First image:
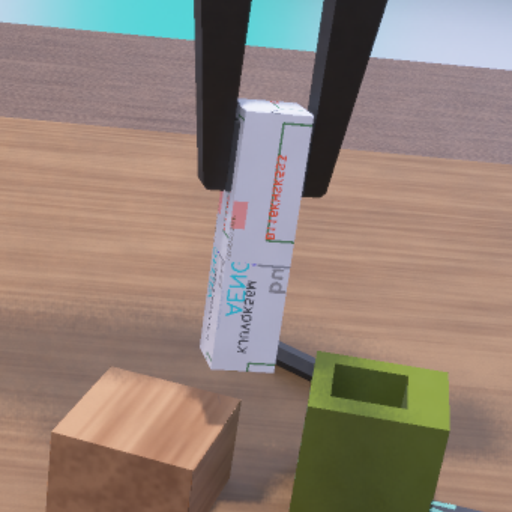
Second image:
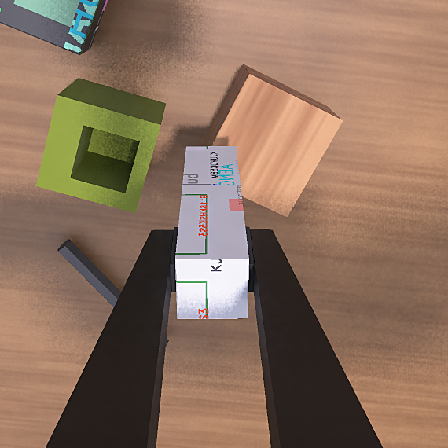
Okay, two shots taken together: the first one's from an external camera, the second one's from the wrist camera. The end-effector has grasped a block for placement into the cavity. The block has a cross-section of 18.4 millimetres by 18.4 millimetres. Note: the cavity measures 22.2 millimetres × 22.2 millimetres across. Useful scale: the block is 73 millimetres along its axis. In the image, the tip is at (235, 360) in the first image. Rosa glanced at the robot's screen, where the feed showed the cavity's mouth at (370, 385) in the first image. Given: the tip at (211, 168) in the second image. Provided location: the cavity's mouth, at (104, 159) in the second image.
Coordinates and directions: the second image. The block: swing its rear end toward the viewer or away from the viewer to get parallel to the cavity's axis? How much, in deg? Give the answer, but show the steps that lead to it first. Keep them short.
If it were straight, the block would be seen about 19° from end-on
It's seen about 25° from end-on
Its rear end leans 25 - 19 = 6° away from the viewer, so its tip points toward the viewer
Answer: toward, 6 deg

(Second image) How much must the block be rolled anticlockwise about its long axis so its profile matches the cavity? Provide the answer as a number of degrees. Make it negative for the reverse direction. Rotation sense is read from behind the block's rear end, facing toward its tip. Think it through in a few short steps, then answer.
Across its tip, its midline runs from (186, 168) to (235, 168)
Matched to the cavity, that would run from (187, 162) to (234, 175)
So it's rolled about 17° anticlockwise
Answer: -17
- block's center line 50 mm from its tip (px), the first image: (260, 191)
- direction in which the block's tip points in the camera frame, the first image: [-0.10, 0.92, 0.38]
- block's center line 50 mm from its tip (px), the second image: (211, 240)
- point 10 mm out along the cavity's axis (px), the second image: (100, 168)
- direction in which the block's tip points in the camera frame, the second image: [0.01, -0.39, 0.92]
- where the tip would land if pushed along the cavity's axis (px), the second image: (210, 163)
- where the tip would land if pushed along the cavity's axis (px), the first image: (233, 378)
